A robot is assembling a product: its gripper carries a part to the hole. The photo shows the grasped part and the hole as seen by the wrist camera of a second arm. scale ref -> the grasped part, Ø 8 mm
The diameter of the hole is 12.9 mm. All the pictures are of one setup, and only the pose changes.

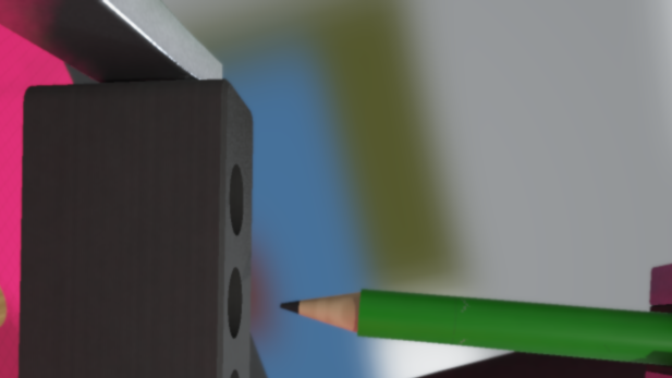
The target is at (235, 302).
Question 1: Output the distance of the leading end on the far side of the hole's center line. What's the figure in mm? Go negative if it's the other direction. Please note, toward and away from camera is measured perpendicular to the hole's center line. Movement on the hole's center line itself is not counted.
-4.7
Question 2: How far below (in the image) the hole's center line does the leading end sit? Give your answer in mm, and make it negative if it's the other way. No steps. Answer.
0.3
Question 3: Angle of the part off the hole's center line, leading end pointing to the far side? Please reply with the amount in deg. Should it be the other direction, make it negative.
0
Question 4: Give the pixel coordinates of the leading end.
(280, 305)

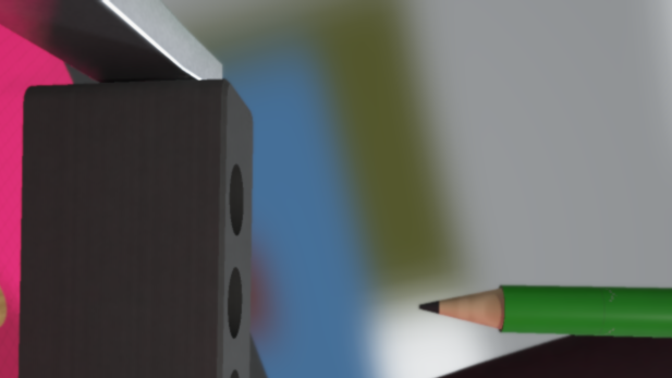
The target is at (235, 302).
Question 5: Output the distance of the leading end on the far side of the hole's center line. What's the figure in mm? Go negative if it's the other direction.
0.0
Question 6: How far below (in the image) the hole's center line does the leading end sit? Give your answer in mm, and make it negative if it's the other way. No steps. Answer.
0.0
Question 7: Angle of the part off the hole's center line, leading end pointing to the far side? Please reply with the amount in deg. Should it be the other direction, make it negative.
0
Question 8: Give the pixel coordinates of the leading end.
(418, 306)

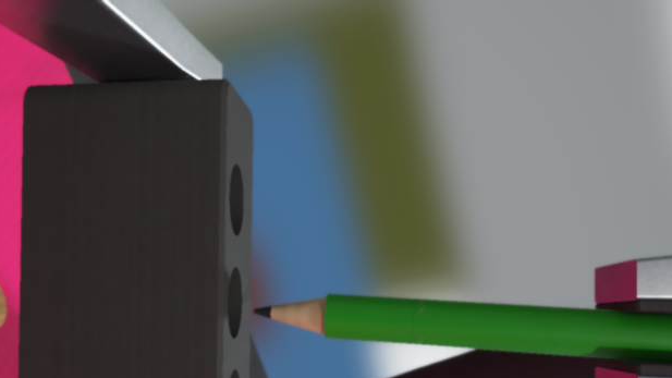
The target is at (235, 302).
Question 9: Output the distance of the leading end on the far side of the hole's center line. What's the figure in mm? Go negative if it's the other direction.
3.4
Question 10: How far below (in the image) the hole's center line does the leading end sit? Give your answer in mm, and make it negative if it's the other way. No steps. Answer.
1.4
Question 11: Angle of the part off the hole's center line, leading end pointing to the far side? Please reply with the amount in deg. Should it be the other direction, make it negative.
2
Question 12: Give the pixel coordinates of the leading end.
(254, 311)

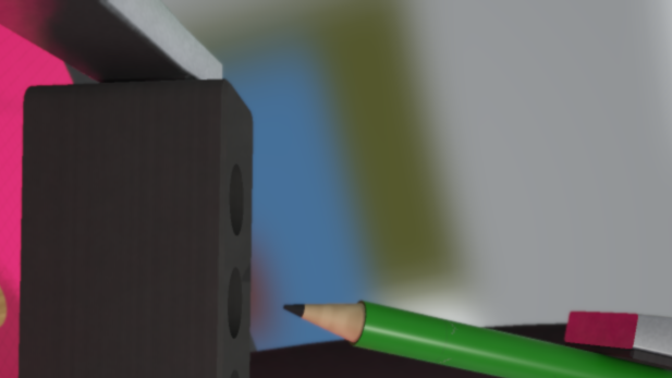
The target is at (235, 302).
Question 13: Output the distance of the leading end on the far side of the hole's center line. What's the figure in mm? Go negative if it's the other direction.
-5.0
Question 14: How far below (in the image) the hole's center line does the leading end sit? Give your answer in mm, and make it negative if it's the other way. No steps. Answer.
0.5
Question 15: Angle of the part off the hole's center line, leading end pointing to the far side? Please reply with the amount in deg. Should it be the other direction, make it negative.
-22
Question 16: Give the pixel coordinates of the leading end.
(284, 306)

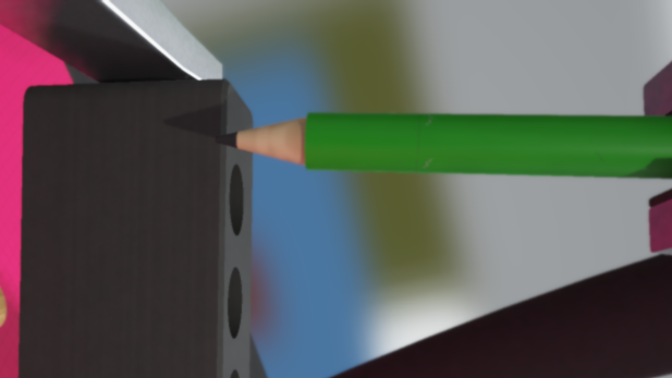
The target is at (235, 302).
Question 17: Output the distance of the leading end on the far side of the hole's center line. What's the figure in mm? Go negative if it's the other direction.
-21.7
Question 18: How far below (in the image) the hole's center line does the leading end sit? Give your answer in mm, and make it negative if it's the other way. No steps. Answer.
-26.0
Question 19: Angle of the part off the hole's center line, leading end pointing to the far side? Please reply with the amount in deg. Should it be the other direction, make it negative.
0
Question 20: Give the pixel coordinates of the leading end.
(215, 139)

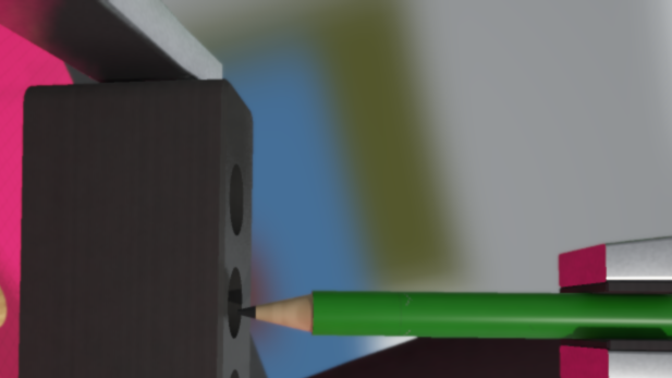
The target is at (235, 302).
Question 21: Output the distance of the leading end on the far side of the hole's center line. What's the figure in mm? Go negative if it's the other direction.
-0.4
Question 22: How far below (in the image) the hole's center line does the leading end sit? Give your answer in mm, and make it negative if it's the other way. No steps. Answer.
1.7
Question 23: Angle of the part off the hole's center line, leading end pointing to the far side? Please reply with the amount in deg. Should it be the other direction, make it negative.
-8
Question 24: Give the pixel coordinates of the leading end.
(237, 312)

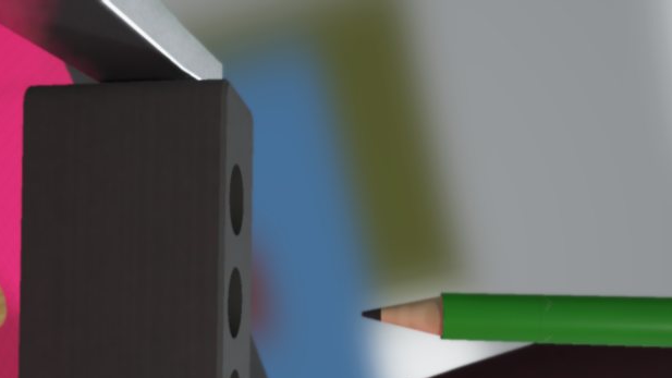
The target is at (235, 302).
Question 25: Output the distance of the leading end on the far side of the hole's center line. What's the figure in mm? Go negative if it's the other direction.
-0.5
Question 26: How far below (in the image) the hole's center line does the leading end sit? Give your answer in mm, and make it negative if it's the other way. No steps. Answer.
1.5
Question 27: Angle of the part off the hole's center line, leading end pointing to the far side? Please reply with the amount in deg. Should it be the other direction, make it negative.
0
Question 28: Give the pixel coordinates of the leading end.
(361, 314)
